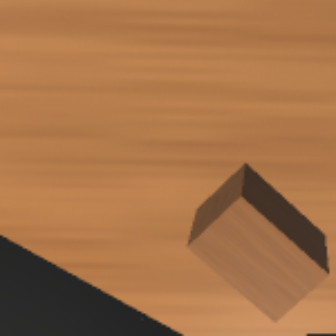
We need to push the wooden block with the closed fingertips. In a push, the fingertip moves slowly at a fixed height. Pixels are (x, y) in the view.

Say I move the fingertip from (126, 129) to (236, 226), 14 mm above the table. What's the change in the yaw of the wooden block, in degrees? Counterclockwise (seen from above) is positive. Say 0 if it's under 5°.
0
